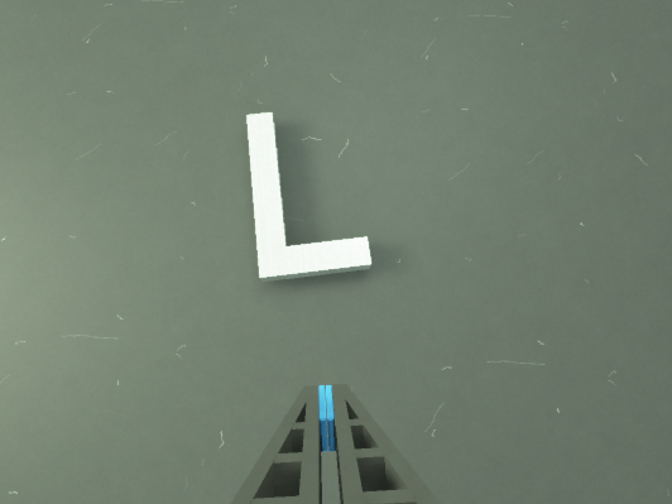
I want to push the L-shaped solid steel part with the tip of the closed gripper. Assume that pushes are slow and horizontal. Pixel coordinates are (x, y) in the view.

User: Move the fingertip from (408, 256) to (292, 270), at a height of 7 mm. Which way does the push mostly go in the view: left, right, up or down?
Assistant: left

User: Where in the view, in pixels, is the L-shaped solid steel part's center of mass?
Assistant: (285, 213)

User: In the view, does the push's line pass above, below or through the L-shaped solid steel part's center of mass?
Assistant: Below it

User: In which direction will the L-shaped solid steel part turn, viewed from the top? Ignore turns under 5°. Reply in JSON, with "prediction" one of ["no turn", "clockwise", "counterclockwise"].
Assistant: {"prediction": "clockwise"}
